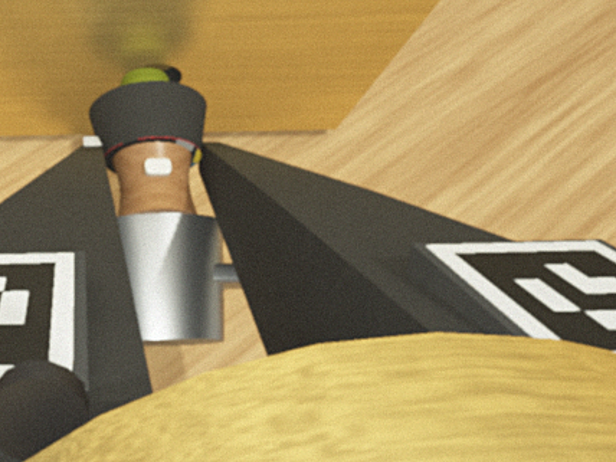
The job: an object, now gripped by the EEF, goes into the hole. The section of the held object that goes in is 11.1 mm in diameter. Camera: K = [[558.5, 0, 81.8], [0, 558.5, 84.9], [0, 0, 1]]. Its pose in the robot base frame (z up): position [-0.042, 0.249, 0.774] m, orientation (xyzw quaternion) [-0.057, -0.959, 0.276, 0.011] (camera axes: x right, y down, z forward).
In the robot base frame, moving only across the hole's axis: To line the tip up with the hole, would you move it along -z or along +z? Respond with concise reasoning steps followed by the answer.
Move right ≈ 2.6 mm, along [-0.98, 0.10, 0.14]
Move to the far side ≈ 3.4 mm, along [-0.14, 0.01, -0.99]
z: 2.6 × 0.14 + 3.4 × -0.99 = -3.0 mm
Final answer: -z
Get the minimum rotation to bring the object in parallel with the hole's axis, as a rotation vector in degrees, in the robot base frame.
[0, 0, 0]
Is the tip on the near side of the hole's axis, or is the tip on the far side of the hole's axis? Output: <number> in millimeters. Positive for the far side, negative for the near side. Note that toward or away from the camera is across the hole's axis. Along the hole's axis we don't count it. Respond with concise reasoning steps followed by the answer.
Tip at [144, 80], hole at [155, 78]
Gap along the axis ≈ 2.4 mm
Pushed straight in, it lands at [143, 72]
Its miss has a component of 7.8 px to the near side
Scale that way ≈ 2.31 px/mm
Offset = 7.8 / 2.31 = 3.4 mm
Final answer: -3.4
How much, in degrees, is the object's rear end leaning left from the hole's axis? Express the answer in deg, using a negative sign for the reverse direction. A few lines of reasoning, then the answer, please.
Tip at [144, 80]
50 mm back along its center line: [166, 312]
If it were straight, that would be at [165, 312]
The difference has a component of 1.1 px right
At about 5.55 px/mm, that's 1.1 / 5.55 = 0.2 mm
Its rear end leans asin(0.2 / 50) = 0° that way
Final answer: 0
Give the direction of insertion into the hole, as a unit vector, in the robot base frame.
[-0.10, -1.00, 0.00]
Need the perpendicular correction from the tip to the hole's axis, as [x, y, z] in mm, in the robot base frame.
[-3.0, 0.3, -3.0]
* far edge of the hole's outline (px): [156, 92]
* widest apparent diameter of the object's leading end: 46 px
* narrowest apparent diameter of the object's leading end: 24 px
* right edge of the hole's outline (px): [182, 76]
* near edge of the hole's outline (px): [154, 64]
